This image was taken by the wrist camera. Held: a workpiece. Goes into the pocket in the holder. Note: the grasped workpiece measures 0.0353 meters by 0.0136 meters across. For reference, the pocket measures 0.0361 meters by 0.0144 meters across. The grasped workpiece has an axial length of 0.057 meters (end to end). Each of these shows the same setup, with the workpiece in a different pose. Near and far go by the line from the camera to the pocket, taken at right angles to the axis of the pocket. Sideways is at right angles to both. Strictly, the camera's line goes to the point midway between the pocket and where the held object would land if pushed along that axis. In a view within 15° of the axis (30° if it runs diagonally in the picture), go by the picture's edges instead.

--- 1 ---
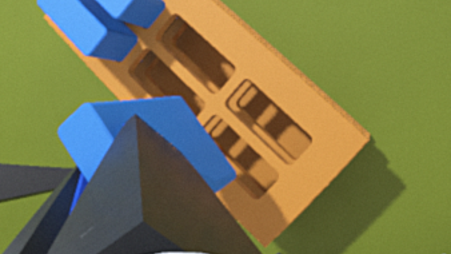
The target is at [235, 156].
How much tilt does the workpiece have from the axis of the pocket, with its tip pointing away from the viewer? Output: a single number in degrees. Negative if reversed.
-4
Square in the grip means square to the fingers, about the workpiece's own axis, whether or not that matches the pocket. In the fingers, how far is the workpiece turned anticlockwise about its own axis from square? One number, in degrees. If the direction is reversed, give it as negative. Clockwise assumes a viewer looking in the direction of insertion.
0
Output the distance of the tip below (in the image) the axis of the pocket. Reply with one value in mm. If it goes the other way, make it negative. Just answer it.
-8
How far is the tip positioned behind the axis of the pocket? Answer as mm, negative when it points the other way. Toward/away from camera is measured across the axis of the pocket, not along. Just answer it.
6

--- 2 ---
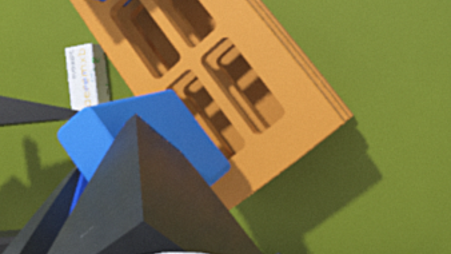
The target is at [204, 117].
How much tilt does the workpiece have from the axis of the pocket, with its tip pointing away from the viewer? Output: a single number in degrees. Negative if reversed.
3
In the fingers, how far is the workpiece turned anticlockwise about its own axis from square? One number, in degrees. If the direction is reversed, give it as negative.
0
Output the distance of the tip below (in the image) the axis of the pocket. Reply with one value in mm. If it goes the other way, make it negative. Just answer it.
6
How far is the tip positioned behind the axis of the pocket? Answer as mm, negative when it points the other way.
3

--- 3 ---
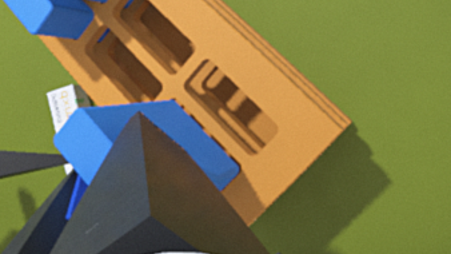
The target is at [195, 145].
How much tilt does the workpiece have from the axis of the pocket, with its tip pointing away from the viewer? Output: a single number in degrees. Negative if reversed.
0
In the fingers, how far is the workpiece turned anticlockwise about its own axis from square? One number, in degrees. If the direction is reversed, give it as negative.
8
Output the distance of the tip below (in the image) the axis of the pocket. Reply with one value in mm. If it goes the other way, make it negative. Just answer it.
0
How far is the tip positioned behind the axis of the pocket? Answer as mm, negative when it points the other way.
0

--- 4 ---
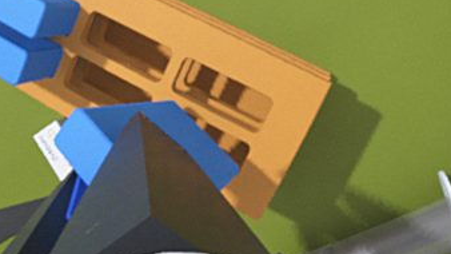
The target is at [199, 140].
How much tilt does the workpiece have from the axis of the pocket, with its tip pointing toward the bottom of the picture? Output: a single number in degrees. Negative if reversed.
6
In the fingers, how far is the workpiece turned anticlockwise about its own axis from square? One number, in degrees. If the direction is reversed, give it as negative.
9
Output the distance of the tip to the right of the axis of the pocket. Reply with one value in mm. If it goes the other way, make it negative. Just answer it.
0
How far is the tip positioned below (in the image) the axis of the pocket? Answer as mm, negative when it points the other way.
0

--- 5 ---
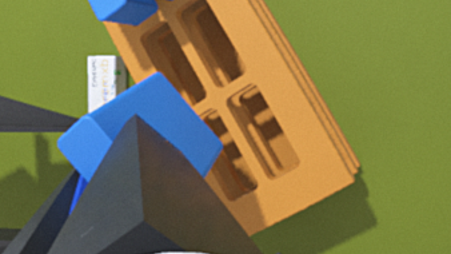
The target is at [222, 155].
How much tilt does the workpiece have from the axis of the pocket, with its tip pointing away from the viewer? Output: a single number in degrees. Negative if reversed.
3
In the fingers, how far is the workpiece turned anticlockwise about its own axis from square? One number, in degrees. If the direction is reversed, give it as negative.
0
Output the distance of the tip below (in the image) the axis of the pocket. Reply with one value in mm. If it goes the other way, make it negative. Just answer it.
-18
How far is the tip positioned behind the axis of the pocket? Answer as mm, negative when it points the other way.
2

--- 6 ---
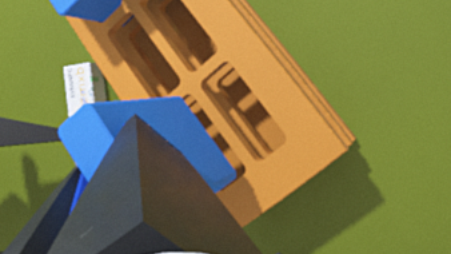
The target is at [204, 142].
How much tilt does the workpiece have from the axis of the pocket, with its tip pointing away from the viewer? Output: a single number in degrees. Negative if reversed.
0
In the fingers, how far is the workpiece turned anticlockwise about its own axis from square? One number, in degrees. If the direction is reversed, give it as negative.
0
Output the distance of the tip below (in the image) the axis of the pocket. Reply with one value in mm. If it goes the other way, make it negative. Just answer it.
0
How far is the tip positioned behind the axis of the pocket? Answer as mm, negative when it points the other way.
0

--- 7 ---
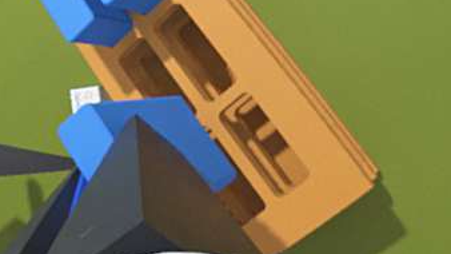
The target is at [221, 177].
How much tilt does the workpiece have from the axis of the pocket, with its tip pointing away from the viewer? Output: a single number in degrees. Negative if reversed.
0
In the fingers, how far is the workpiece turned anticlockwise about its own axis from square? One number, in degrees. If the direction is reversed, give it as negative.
0
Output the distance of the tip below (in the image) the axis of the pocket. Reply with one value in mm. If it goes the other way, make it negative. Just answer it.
-14
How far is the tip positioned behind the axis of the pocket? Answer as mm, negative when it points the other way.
5

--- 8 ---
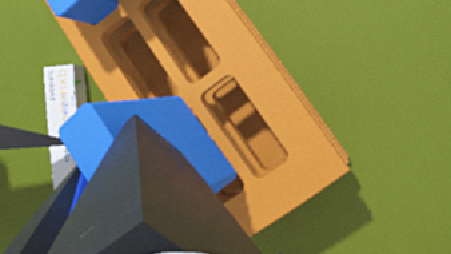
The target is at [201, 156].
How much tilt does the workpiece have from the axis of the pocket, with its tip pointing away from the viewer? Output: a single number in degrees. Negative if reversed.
-6
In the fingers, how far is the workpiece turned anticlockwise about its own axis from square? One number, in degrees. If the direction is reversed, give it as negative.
0
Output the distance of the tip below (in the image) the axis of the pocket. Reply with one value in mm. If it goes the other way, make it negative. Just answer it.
-5
